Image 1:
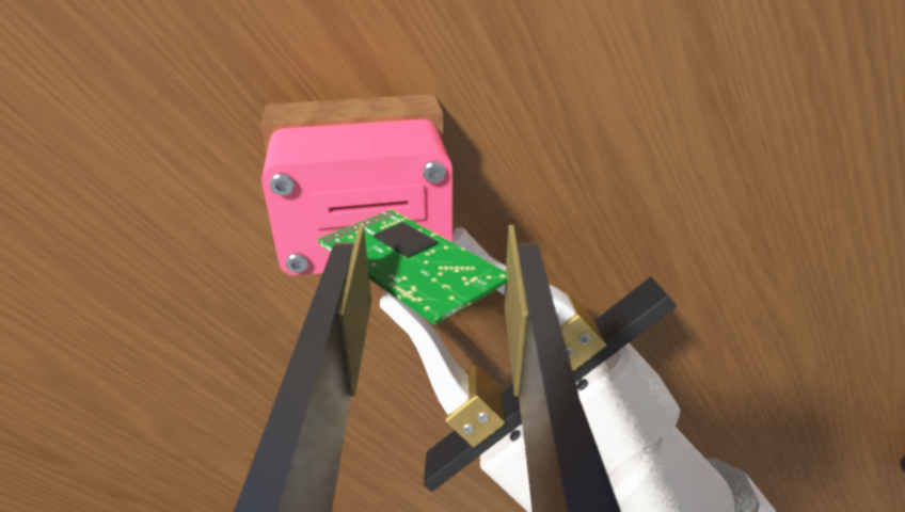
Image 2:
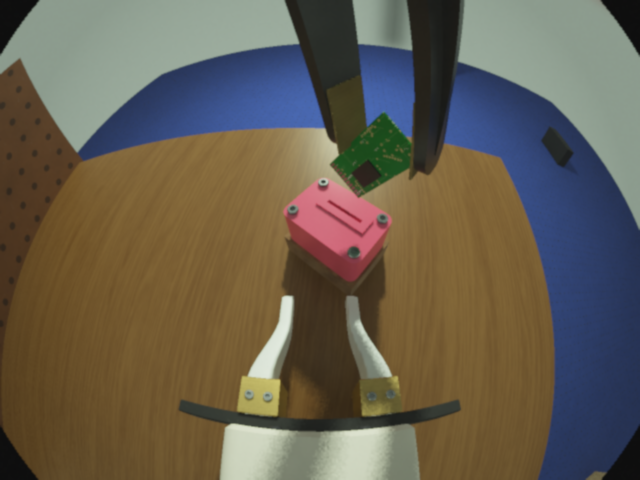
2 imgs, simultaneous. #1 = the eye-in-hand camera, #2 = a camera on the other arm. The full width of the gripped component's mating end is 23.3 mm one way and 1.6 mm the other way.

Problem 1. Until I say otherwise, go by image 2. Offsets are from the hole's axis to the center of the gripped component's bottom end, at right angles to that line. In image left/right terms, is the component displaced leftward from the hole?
Yes
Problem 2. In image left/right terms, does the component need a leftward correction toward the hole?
No
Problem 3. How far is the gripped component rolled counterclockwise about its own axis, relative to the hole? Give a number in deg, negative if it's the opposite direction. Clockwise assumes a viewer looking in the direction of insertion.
0.0
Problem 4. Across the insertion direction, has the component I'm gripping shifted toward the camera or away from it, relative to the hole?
It has shifted away from the camera.
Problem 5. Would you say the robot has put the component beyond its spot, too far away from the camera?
Yes
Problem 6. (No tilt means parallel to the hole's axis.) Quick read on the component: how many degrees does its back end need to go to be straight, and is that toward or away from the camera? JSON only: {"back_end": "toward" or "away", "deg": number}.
{"back_end": "away", "deg": 17.1}
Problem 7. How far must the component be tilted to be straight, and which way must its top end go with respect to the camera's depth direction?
17.1 degrees, top end away from the camera
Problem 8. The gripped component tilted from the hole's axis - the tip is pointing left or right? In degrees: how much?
27.7 degrees left
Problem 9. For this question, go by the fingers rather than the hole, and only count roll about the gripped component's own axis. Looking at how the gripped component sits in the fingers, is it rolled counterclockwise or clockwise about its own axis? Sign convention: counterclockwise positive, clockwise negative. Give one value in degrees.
1.9
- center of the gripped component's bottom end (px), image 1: [355, 225]
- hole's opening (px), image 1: [369, 207]
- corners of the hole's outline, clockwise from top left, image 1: [328, 207], [408, 200], [408, 206], [329, 213]
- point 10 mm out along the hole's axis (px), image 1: [371, 224]
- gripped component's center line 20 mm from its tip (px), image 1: [401, 253]
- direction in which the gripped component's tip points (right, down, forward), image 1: [-0.67, -0.37, 0.64]
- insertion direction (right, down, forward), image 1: [-0.17, -0.55, 0.81]
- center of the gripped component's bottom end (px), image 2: [344, 180]
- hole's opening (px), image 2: [344, 210]
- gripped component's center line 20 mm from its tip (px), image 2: [365, 164]
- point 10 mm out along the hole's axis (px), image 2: [344, 199]
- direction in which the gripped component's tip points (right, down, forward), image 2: [-0.39, 0.17, 0.90]
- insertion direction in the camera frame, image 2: [0.05, 0.50, 0.87]
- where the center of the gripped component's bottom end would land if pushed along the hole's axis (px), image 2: [343, 202]
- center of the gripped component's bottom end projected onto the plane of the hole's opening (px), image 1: [353, 194]
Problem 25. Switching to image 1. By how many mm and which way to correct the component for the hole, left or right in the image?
4.3 mm right
